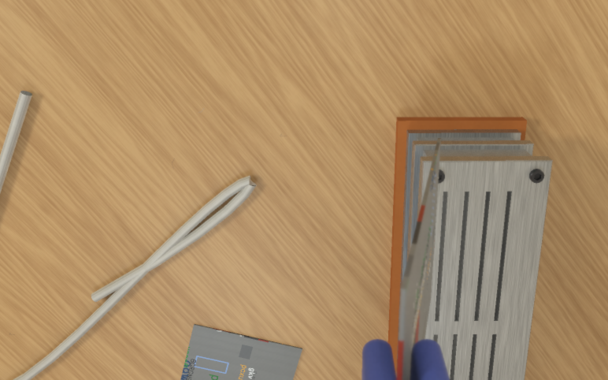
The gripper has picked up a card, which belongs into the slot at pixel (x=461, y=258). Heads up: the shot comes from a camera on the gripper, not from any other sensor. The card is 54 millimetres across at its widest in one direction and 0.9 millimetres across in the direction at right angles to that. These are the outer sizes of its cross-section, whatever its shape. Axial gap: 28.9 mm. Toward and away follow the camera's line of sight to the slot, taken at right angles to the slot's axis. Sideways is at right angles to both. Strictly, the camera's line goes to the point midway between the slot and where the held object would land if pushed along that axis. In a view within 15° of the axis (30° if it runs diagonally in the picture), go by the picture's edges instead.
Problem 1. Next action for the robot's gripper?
Swing the card's rear end 13° right and 7° to the far side, pivoting on its tip. Shift the card 3.1 mm right and 34.3 mm to the far side. Then slide it straight in.
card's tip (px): (434, 220)
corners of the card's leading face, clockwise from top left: (437, 142), (440, 142), (431, 293), (428, 292)
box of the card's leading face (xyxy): [428, 142, 440, 293]
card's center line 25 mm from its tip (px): (427, 259)
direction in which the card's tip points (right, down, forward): [0.25, -0.29, 0.93]
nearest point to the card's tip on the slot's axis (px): (482, 303)
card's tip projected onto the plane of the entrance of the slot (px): (419, 185)
